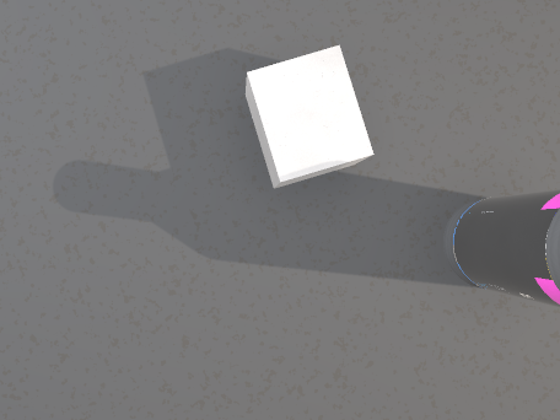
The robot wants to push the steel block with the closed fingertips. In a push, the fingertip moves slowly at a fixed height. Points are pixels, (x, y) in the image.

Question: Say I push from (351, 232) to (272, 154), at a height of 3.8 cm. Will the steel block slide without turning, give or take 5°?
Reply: No
